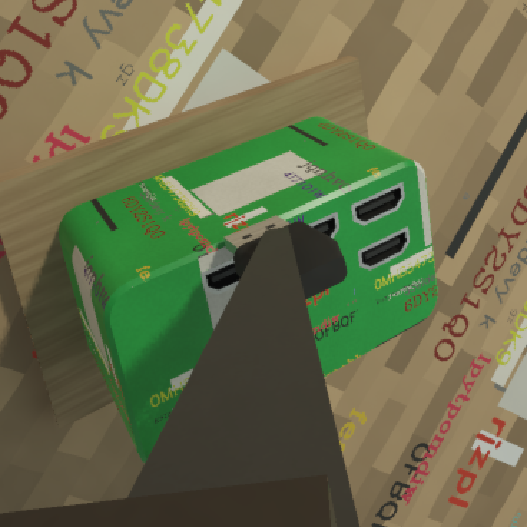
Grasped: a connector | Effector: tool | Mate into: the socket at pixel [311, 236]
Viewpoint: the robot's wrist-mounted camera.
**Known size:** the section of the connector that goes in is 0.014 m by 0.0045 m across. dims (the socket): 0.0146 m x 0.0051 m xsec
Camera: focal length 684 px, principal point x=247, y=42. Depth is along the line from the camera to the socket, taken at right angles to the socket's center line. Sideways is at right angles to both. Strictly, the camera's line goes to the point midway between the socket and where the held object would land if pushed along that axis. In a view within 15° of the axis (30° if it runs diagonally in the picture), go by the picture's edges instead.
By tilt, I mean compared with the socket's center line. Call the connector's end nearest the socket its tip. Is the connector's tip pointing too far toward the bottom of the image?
Yes

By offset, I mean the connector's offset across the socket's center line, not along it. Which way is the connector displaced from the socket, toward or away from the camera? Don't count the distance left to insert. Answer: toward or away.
toward

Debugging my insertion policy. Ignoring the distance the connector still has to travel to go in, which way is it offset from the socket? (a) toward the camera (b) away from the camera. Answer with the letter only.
a

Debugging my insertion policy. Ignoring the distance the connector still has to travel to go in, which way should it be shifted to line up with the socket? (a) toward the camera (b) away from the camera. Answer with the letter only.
b
